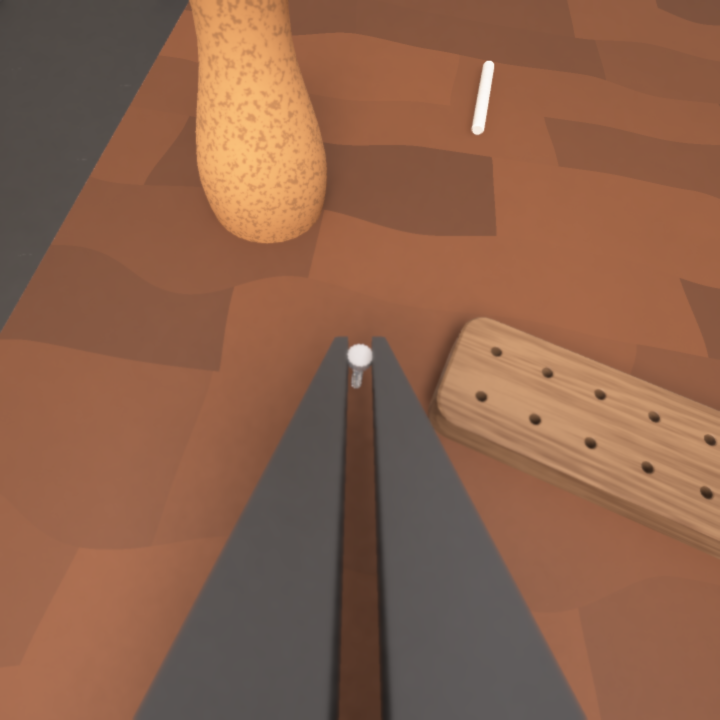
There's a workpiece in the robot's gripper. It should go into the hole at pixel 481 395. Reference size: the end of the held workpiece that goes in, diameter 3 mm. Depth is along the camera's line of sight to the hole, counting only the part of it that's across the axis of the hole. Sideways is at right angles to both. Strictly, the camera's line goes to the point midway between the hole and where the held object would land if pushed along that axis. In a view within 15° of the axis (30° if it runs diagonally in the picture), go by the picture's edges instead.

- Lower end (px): (356,384)
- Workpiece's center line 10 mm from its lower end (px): (358,369)
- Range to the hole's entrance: 14.6 cm
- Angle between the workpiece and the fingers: 66 deg
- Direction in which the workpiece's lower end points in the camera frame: [-0.07, 0.49, 0.87]
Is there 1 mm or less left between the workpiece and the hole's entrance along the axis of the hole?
Yes
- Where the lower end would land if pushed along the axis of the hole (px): (356,384)
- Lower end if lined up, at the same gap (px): (481,395)
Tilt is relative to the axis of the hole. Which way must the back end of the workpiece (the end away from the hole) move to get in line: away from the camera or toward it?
Toward it
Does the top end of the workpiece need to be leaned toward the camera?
Yes
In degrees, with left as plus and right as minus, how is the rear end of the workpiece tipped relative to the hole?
+2°
